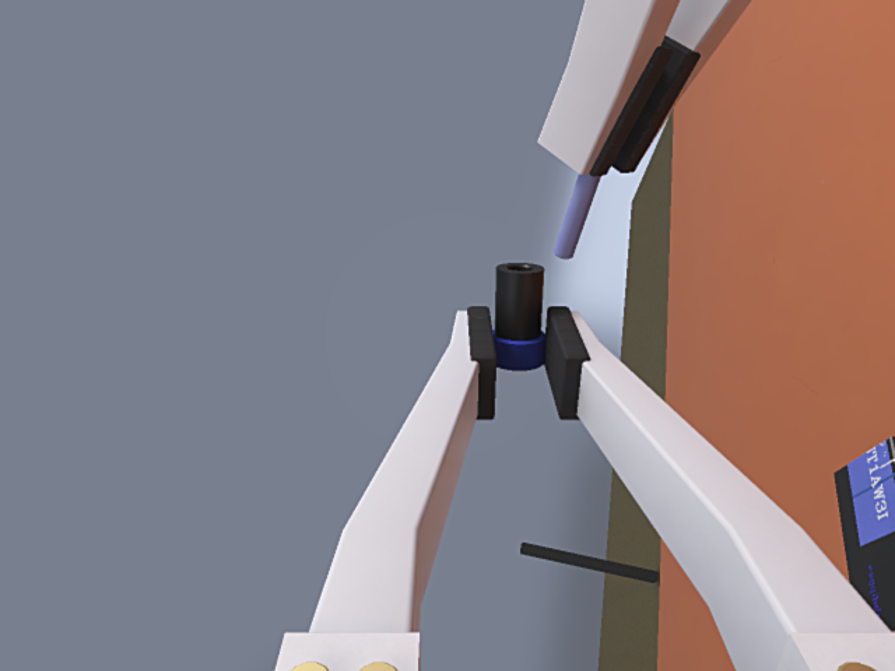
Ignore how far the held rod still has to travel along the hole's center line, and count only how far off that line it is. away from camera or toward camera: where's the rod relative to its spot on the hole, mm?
away from camera, 4.1 mm

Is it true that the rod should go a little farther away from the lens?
No

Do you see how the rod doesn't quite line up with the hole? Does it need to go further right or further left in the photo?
It needs to go further left.

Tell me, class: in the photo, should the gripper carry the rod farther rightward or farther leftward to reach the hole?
It should carry it farther leftward.

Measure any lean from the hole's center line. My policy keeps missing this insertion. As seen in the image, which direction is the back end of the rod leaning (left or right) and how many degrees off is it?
Right, 13 degrees

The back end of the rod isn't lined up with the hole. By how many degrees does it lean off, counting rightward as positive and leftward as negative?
+13°

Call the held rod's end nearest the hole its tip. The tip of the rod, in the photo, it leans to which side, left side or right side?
left

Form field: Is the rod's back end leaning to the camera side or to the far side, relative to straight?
The back end leans 16° to the camera side.

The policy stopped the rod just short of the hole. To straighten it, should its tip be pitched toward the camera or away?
Its tip should be pitched toward the camera.

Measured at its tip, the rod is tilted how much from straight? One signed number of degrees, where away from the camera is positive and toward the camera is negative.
+16°
